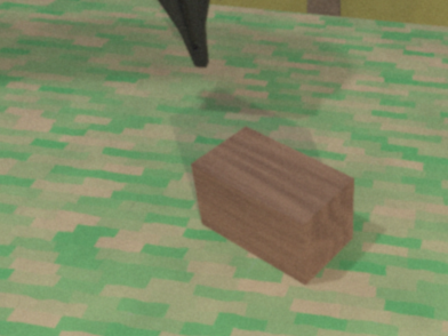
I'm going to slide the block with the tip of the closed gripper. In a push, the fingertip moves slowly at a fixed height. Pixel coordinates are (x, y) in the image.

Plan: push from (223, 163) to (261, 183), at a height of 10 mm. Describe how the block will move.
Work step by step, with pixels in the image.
In the image, it goes mostly right.
The center of mass is at (274, 202). Projected to the push's height, it's at (275, 221).
The push's line passes above the center of mass.
Pushing right, above the center of mass, turns it clockwise.
Answer: It slides, and turns clockwise by about 10° (seen from above).
